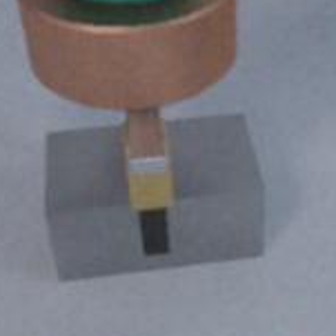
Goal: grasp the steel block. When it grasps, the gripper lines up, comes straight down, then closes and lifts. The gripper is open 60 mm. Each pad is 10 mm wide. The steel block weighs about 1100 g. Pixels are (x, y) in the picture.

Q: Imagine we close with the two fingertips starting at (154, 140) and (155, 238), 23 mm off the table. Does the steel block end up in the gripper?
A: Yes
